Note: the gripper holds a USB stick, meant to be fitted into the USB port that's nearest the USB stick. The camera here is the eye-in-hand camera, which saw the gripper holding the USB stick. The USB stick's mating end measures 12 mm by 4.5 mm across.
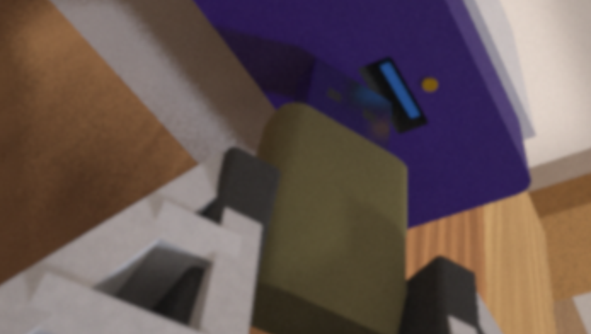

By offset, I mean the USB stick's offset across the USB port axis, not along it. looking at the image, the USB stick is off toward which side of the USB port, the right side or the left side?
the left side

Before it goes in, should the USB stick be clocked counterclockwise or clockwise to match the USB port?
clockwise

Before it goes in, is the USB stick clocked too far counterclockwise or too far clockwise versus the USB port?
counterclockwise

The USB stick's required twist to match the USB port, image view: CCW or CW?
CW

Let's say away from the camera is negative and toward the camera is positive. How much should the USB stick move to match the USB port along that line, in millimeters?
-1 mm

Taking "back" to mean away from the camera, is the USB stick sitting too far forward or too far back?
too far forward

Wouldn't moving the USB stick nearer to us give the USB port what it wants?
No
